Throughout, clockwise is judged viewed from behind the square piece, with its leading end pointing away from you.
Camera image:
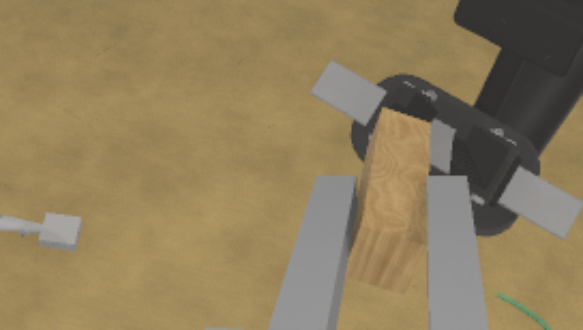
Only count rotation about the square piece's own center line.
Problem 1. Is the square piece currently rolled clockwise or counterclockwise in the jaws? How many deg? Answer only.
20° clockwise
